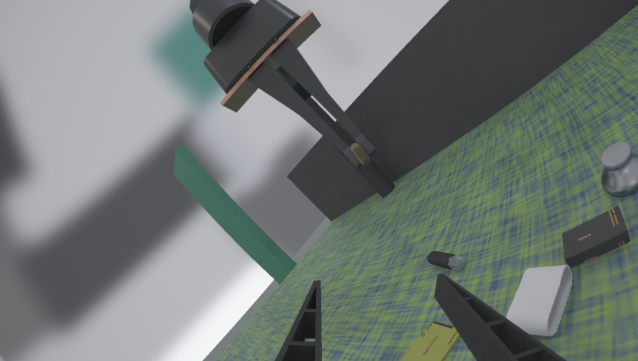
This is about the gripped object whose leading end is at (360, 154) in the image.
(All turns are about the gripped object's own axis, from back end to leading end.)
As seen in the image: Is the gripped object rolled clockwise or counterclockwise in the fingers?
clockwise
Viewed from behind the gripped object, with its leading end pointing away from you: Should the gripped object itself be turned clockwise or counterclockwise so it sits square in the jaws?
clockwise
